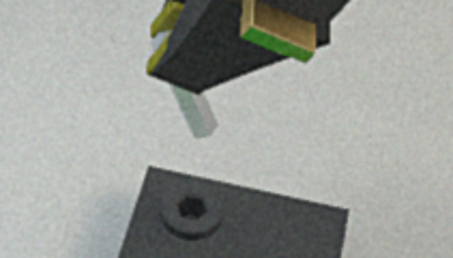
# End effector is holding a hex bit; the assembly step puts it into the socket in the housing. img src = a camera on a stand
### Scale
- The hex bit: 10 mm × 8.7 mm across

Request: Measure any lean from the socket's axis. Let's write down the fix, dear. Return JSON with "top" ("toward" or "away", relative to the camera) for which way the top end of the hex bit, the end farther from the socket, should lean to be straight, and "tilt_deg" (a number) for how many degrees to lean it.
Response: {"top": "toward", "tilt_deg": 7}
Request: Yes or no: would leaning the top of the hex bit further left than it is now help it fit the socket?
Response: no
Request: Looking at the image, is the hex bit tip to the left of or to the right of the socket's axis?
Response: right
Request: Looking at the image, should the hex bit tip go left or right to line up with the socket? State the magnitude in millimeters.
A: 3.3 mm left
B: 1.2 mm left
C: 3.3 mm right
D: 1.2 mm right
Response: A
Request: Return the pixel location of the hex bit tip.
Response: [204, 129]
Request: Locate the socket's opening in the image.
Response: [191, 206]
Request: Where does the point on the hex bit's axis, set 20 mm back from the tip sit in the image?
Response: [184, 85]
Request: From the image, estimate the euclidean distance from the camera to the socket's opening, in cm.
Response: 53.1 cm
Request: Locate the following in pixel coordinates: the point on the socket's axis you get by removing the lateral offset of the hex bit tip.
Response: [194, 127]
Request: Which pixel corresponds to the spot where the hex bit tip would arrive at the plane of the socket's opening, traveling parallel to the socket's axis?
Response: [201, 208]
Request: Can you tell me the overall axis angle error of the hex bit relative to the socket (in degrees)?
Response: 21 deg
